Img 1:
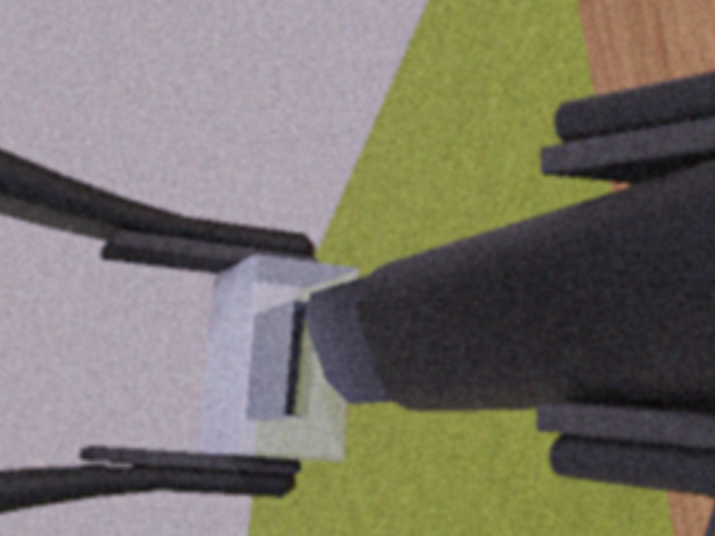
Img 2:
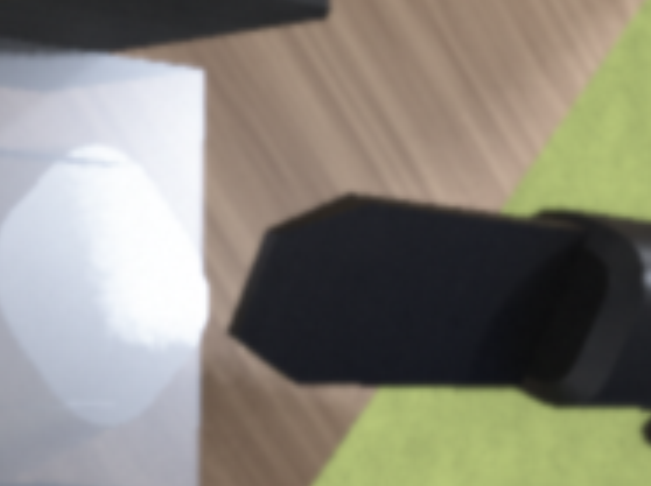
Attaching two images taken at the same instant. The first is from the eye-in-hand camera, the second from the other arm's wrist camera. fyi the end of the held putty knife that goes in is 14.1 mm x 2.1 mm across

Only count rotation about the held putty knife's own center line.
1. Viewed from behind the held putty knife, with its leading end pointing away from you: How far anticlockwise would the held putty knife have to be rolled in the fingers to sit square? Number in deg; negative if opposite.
-20
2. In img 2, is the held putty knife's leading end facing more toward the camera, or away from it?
toward
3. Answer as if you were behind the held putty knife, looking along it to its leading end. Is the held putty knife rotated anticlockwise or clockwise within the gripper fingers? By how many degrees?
anticlockwise, 20 degrees
